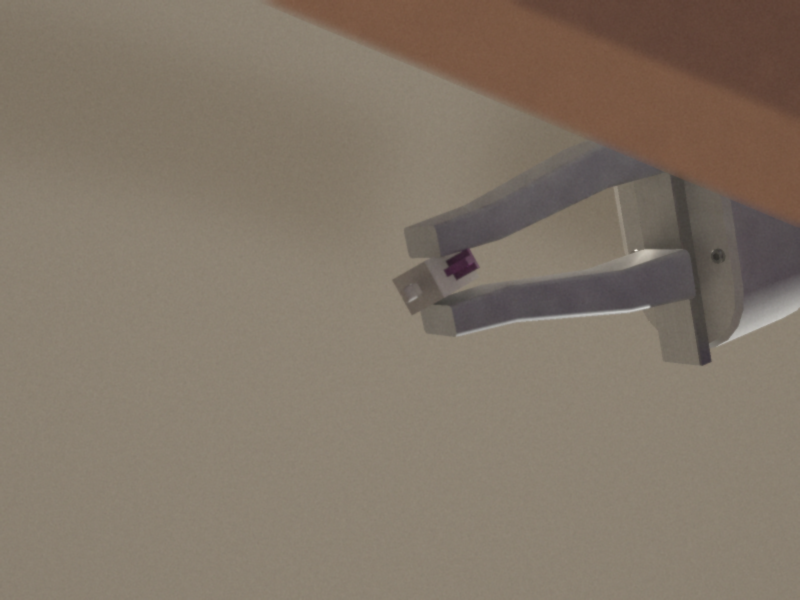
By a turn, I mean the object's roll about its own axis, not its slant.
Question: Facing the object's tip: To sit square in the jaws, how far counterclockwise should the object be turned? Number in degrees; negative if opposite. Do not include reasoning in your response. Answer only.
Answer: -19.8
